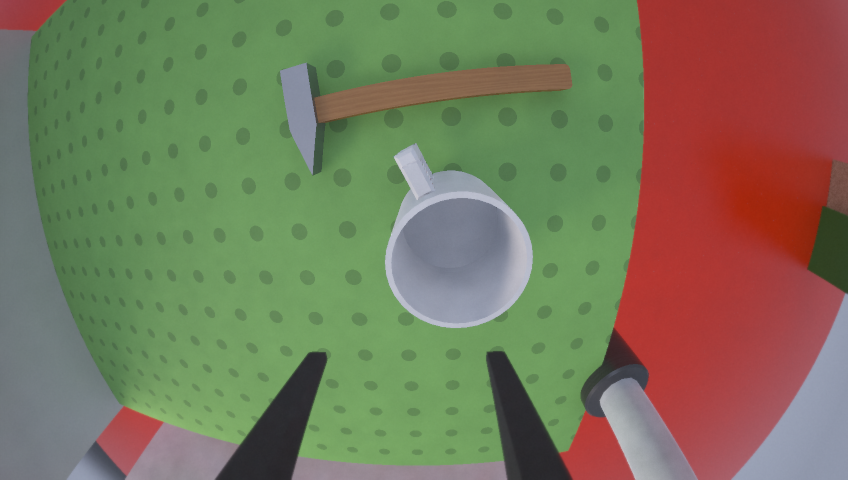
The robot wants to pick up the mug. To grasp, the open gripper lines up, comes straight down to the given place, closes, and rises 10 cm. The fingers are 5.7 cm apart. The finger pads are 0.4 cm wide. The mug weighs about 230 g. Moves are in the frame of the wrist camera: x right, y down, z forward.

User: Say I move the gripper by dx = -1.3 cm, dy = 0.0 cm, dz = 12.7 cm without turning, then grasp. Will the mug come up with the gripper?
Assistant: No

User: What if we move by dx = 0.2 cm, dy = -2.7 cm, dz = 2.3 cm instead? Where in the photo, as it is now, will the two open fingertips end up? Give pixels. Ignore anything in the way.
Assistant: [343, 276] and [481, 273]

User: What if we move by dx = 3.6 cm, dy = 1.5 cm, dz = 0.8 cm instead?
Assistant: [425, 387] and [565, 376]
